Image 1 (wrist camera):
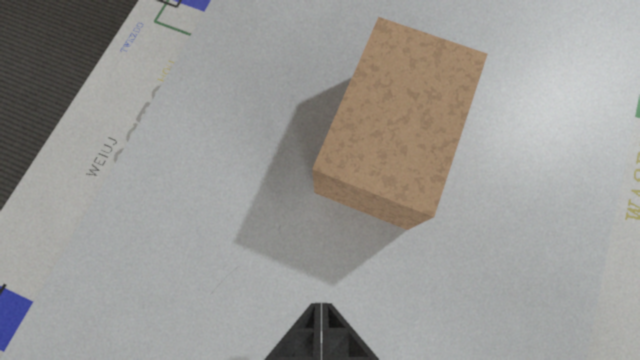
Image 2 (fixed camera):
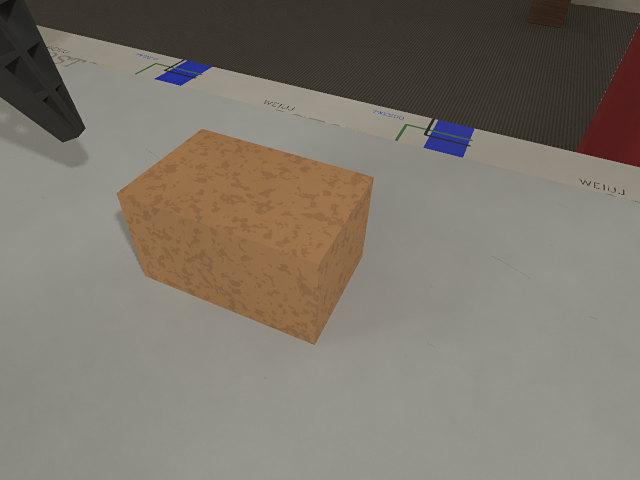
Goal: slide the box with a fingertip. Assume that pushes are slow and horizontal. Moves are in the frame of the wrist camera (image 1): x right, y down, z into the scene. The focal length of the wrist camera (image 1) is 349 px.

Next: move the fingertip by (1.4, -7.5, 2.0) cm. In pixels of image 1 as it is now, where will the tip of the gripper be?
(354, 121)

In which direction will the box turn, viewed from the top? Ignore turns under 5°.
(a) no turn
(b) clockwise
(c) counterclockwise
b

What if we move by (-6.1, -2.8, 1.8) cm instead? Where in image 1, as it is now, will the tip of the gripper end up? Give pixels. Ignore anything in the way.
(177, 232)

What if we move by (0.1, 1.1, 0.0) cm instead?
(323, 342)

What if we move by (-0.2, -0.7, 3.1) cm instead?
(316, 272)

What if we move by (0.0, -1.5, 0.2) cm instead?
(321, 271)
